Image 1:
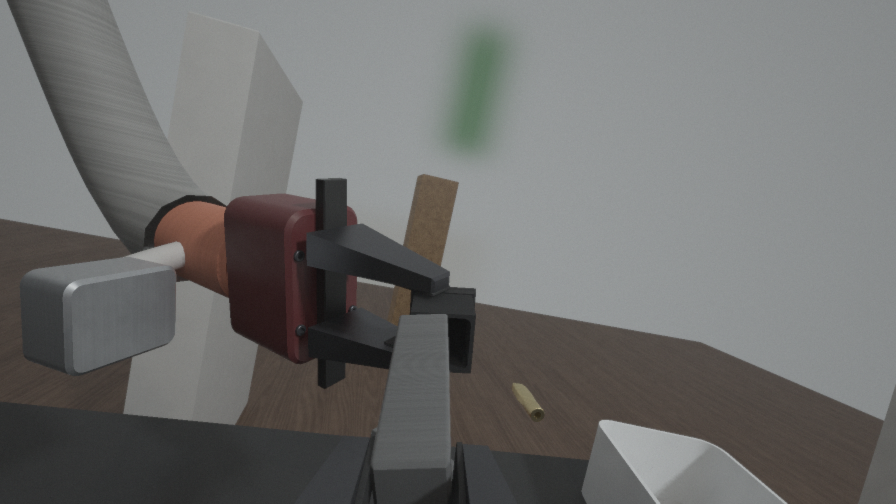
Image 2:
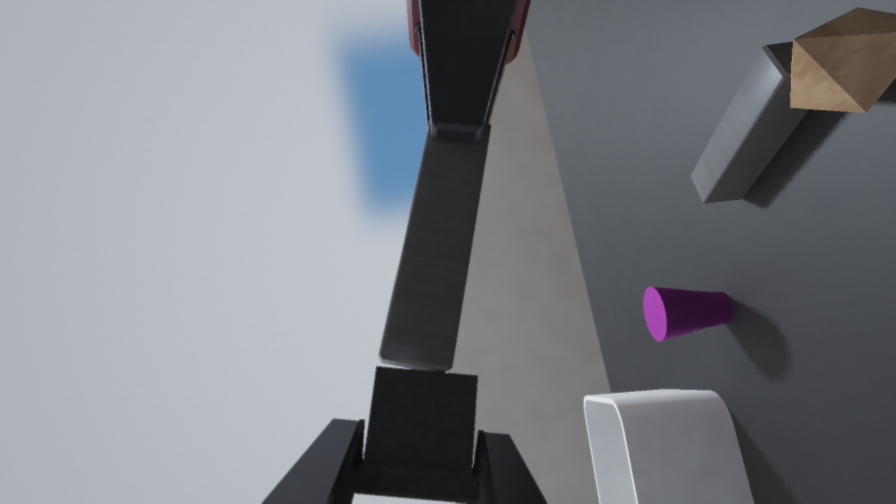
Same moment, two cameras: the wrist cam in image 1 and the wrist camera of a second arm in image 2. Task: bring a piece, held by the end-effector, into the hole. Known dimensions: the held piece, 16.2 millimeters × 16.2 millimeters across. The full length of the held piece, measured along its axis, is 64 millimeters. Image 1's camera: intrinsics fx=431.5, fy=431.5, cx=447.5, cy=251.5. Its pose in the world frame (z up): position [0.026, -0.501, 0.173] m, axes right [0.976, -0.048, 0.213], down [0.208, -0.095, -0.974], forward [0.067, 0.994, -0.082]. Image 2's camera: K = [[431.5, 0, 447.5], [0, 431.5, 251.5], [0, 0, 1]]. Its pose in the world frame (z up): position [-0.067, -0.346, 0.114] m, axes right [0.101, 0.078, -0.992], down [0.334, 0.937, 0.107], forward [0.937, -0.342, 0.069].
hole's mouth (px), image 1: (441, 343)
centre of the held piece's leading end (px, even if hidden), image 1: (424, 334)
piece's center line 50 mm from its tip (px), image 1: (415, 443)
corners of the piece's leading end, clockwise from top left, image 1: (402, 316), (444, 314), (446, 351), (405, 353)
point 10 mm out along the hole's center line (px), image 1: (441, 357)
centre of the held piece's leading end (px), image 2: (412, 367)
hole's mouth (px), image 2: (426, 373)
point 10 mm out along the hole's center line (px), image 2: (431, 331)
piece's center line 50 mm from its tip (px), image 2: (448, 176)
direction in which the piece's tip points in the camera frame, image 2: [-0.17, 0.93, -0.33]
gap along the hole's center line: 0.8 mm
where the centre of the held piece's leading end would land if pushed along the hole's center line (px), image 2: (412, 370)
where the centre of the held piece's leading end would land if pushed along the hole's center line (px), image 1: (424, 333)
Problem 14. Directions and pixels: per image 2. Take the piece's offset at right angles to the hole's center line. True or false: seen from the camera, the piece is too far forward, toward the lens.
True
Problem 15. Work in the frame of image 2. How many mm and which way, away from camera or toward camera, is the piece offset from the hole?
6.0 mm toward the camera.
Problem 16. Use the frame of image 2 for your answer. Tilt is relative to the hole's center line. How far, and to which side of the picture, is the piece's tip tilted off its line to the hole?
5° to the left
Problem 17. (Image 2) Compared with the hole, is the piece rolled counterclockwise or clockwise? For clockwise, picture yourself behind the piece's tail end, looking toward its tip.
counterclockwise
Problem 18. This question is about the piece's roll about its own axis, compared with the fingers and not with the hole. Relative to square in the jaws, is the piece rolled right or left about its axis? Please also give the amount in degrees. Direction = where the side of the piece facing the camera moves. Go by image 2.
right, 7°
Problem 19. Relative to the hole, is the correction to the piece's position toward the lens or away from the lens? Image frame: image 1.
Away from the lens
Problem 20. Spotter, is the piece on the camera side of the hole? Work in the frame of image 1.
Yes
